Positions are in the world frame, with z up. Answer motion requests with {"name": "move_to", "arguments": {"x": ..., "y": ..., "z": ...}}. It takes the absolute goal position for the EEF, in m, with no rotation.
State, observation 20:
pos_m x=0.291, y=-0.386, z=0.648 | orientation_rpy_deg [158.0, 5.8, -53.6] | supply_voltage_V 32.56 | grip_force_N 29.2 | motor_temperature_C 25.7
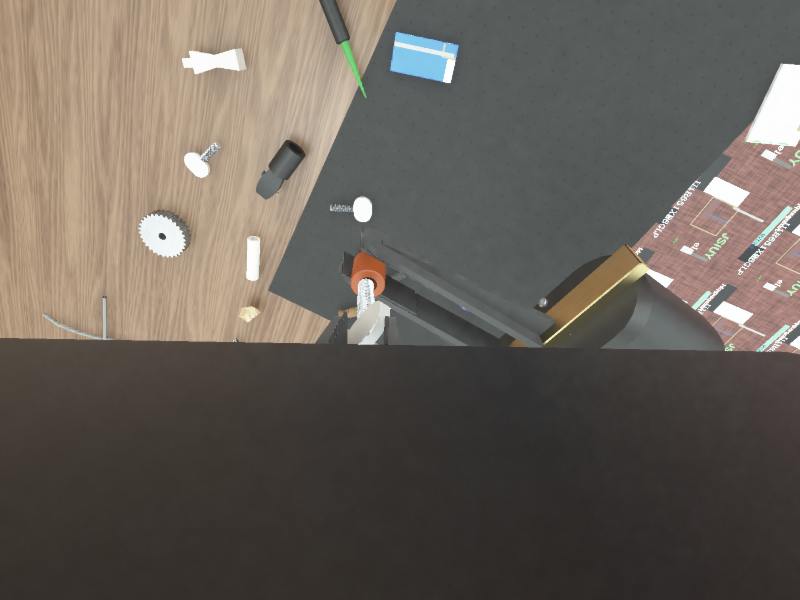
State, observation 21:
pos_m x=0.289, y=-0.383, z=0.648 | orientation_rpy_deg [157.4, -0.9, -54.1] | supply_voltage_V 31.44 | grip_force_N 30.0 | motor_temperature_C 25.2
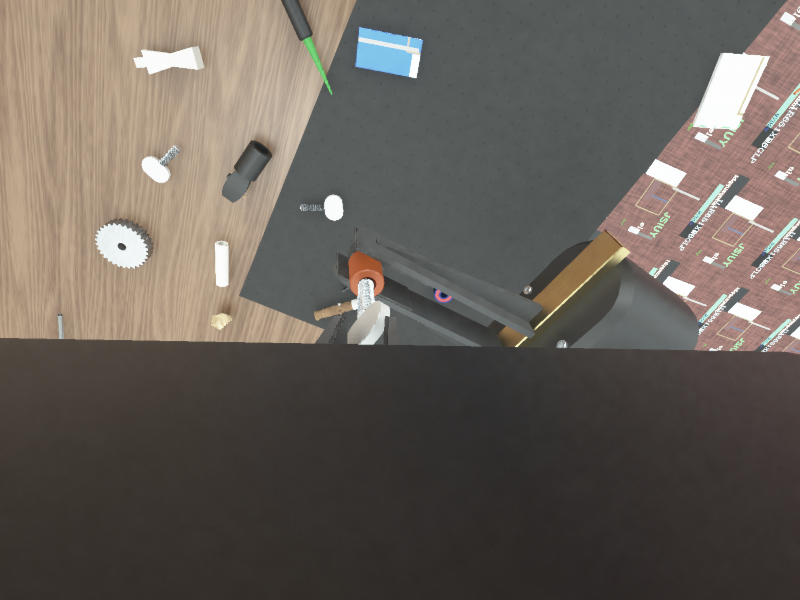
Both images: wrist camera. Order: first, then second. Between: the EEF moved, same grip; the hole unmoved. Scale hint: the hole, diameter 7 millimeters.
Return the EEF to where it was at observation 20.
{"name": "move_to", "arguments": {"x": 0.291, "y": -0.386, "z": 0.648}}
